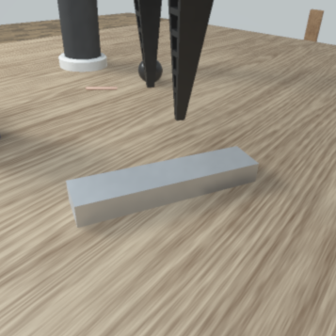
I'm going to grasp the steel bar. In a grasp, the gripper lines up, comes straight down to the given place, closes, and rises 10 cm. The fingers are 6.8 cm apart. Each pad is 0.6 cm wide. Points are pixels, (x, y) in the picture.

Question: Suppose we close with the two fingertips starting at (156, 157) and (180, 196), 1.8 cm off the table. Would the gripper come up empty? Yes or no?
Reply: No
